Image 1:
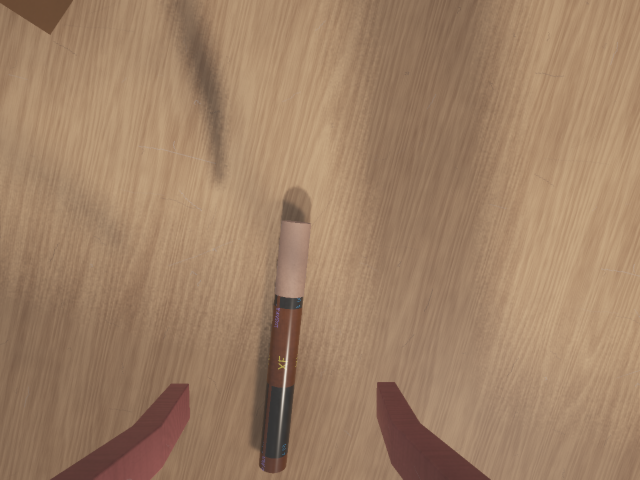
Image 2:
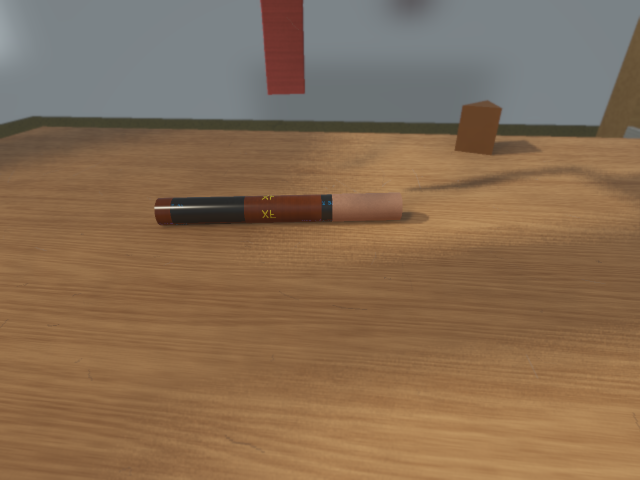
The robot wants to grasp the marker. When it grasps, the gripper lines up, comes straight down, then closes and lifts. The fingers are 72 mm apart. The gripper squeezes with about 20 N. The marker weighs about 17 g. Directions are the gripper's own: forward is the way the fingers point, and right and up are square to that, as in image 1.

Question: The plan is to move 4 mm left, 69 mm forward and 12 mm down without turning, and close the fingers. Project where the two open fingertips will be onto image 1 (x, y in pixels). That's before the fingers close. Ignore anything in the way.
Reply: [219, 359] and [348, 358]

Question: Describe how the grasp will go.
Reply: It's held firmly, and lifts cleanly.
